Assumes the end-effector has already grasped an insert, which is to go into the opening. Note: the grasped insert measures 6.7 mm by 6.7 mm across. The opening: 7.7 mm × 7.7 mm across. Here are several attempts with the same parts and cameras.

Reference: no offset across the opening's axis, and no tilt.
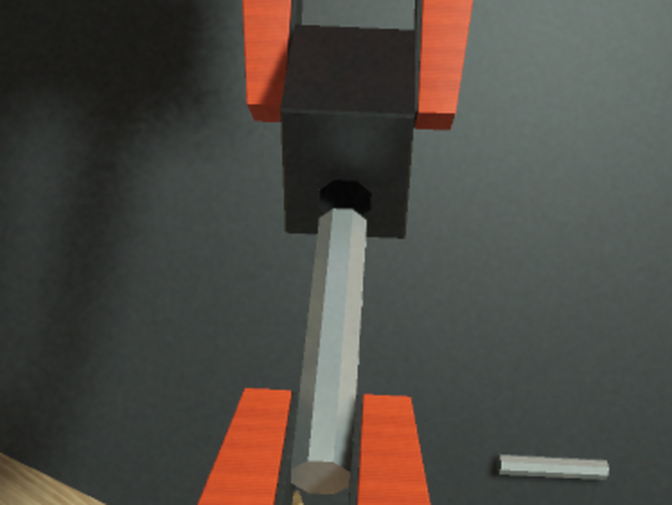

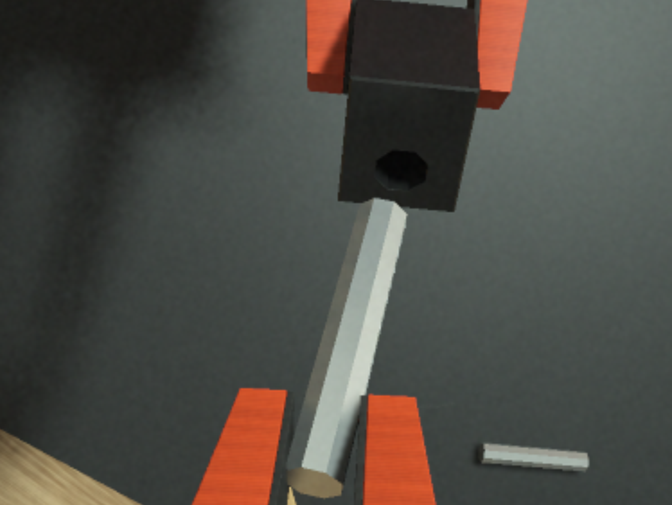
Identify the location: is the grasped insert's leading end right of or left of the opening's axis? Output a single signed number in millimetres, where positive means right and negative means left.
-2.5

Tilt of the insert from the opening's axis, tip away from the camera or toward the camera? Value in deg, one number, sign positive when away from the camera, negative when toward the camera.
-6
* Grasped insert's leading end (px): (382, 215)

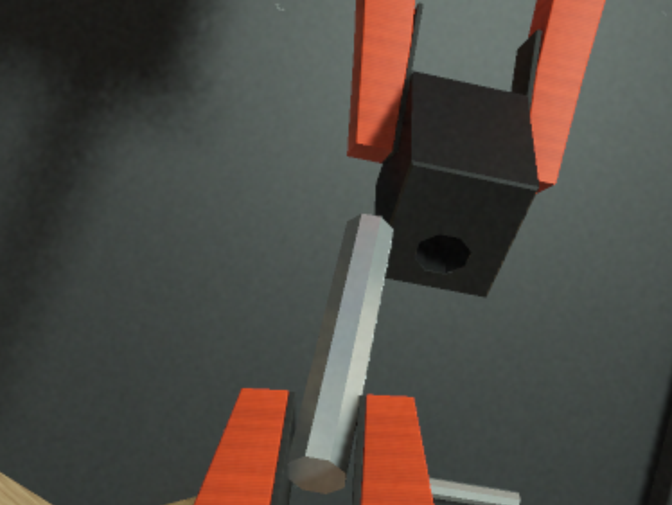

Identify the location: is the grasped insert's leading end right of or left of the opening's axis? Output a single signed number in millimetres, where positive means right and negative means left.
-10.7

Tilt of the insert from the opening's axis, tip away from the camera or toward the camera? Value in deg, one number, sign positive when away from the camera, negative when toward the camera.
+2
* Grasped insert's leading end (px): (369, 232)

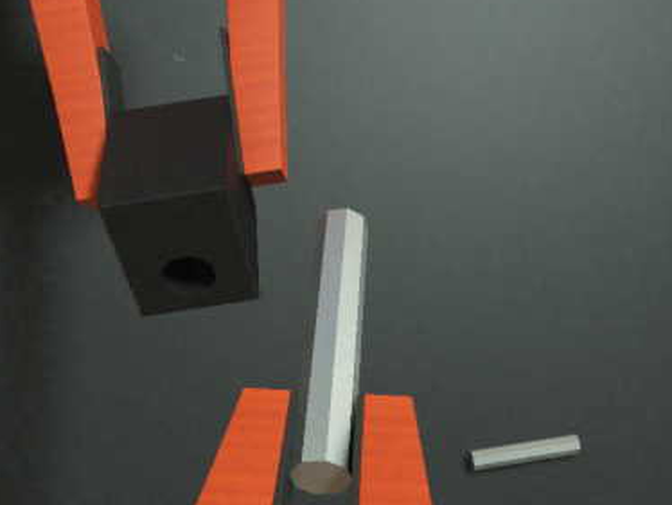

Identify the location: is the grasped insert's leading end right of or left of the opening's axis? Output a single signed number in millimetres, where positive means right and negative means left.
+22.6

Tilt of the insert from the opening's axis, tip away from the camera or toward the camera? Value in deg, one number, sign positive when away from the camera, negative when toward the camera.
-1
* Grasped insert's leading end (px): (342, 226)

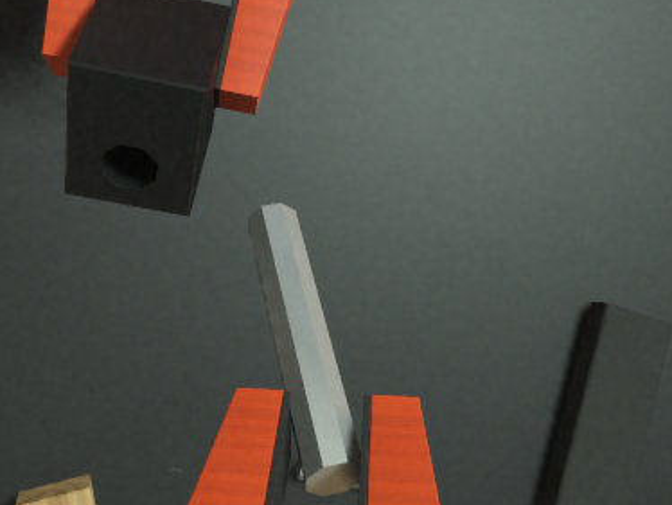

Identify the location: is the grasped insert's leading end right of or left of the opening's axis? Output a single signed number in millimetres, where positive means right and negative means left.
+21.1
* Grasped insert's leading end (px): (272, 220)
